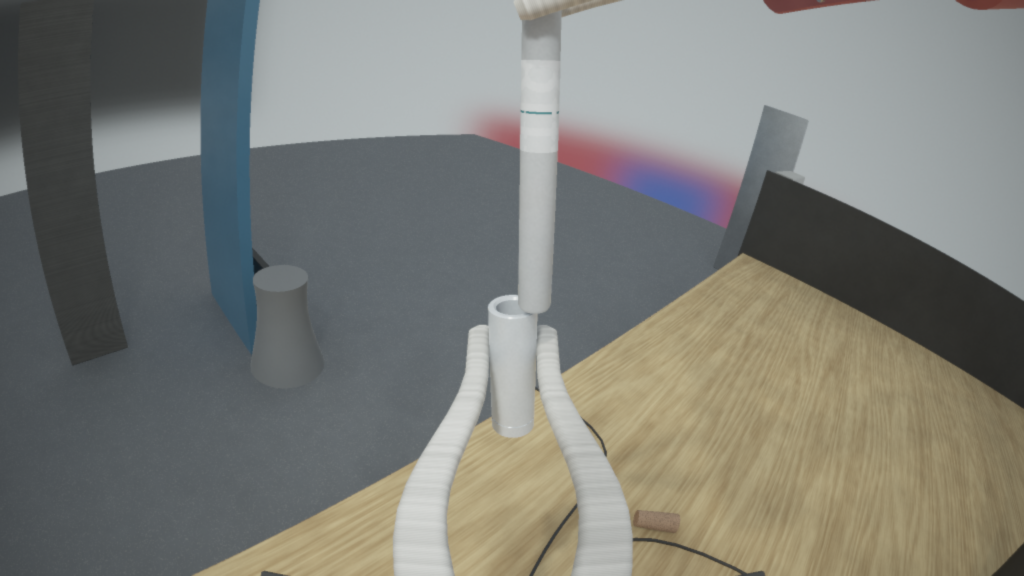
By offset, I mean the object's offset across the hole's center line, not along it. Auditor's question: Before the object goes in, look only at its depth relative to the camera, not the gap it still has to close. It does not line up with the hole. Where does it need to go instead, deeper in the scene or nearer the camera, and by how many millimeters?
Deeper in the scene, 4 mm

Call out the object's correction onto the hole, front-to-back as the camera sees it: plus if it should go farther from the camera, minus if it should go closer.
+4 mm

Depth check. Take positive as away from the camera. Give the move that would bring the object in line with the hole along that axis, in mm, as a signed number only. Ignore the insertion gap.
+4

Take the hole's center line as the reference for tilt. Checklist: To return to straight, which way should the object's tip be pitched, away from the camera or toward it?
The tip should be pitched 2° toward the camera.

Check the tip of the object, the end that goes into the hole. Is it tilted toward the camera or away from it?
Away from it

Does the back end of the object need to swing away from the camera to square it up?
Yes

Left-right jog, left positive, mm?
6 mm

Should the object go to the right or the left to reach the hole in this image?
The left
